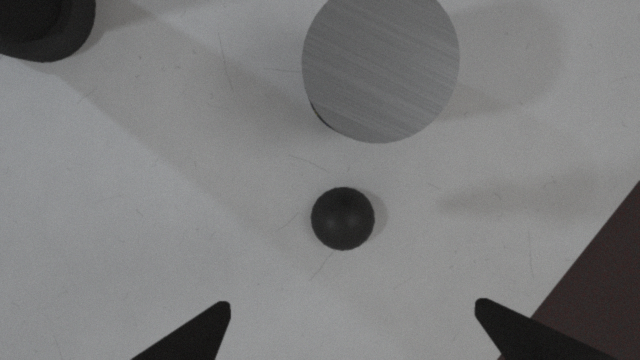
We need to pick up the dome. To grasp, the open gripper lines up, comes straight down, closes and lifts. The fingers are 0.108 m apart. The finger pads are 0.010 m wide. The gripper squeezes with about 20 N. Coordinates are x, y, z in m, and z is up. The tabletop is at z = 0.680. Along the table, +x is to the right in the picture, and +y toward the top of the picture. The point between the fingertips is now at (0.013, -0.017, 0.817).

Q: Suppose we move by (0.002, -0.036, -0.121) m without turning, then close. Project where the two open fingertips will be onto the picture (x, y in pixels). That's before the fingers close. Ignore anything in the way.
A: (273, 267) and (405, 266)

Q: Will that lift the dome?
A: No

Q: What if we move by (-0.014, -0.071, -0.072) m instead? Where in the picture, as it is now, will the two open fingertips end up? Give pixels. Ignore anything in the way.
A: (241, 346) and (397, 344)

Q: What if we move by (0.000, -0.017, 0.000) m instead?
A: (232, 346) and (471, 343)

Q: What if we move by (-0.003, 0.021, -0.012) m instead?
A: (228, 255) and (460, 253)

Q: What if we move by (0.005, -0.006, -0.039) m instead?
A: (258, 282) and (451, 280)

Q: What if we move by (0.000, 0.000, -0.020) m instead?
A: (240, 288) and (456, 285)

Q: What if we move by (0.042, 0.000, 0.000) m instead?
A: (326, 310) and (568, 307)

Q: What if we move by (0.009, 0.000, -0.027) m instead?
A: (261, 281) and (467, 278)
